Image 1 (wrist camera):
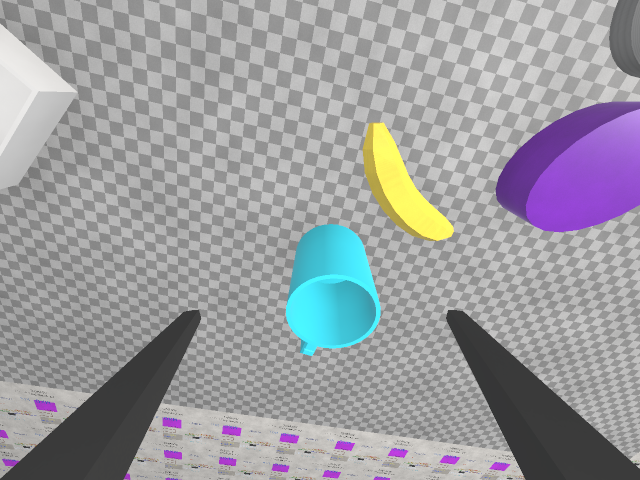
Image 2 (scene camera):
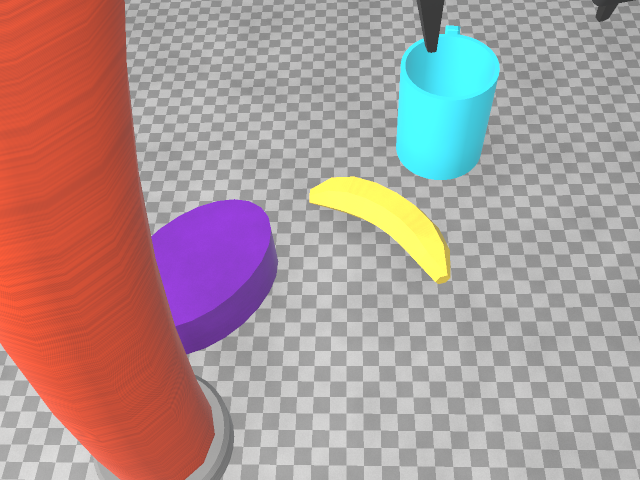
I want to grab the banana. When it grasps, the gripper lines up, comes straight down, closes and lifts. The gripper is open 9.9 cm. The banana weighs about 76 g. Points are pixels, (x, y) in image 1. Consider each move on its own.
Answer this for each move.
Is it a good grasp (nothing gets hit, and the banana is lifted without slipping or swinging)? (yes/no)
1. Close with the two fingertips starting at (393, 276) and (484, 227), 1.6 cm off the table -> no
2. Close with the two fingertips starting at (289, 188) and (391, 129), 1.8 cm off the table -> no
